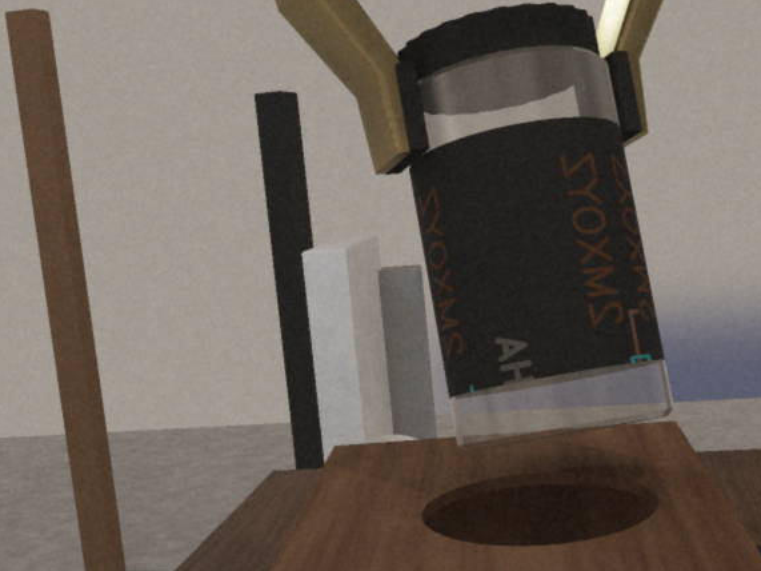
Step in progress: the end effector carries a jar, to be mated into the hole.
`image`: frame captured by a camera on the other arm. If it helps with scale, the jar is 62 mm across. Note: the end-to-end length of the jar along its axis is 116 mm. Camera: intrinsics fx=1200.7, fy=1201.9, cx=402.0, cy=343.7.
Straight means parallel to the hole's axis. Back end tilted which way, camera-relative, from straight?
Away from the camera.
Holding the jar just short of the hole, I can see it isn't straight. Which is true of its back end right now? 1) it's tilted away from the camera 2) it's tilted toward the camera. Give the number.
1
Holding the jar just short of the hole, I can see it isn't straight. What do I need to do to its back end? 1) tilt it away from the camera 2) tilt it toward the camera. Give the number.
2
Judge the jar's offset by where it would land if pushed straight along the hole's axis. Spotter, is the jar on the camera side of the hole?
No
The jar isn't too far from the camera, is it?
Yes, it is.
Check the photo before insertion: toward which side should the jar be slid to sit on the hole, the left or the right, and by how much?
The left, 9 mm
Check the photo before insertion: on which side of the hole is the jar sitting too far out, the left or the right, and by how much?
The right, 9 mm
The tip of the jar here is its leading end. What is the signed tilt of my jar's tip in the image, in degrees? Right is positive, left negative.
6°
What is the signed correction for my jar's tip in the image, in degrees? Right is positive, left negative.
-6°
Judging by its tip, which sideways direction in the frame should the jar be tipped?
Left
